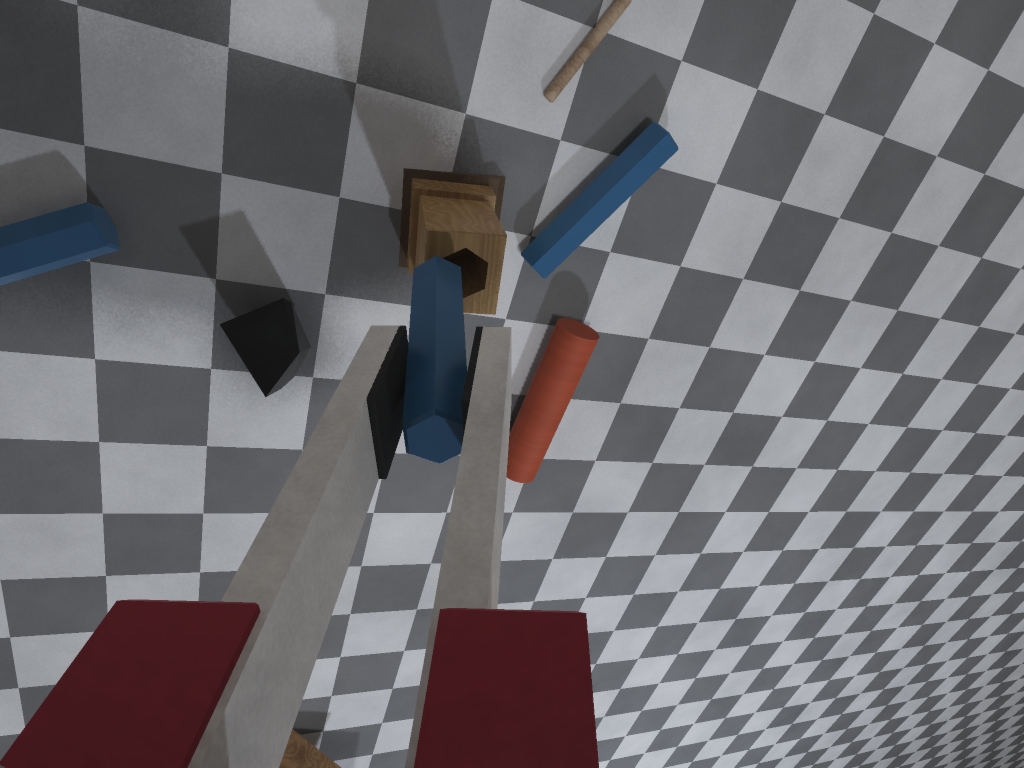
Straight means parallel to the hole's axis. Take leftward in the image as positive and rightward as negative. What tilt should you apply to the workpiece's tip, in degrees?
6°

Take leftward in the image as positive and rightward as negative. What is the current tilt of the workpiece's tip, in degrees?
-6°

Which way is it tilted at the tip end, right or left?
right

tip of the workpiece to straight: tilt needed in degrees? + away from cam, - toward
+5°

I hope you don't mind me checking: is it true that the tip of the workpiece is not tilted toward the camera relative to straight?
No

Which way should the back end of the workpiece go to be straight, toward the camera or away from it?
Toward the camera, by 5°.

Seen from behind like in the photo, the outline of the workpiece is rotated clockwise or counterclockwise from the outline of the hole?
counterclockwise

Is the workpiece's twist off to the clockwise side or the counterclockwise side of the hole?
counterclockwise

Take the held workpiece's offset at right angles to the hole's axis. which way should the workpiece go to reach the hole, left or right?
right

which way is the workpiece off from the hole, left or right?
left

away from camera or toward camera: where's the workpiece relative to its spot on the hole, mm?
toward camera, 1.4 mm
